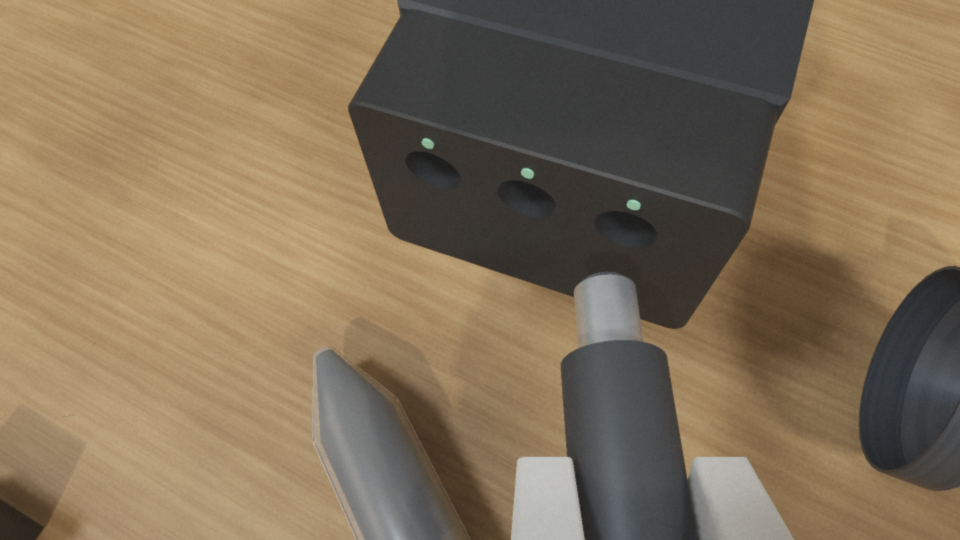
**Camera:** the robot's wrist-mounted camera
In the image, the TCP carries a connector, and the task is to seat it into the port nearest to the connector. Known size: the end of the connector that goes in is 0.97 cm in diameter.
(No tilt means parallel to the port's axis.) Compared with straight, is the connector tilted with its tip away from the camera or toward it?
It's tilted with its tip away from the camera.
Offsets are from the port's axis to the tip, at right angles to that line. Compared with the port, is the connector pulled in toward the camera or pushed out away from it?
Pushed out
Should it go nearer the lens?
Yes
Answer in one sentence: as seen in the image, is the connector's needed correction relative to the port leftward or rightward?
Its needed correction is rightward.
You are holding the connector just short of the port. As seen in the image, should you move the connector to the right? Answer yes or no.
Yes
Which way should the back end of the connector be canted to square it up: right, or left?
It should be canted left.
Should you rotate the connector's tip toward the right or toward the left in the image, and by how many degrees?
Toward the right, 21.4°
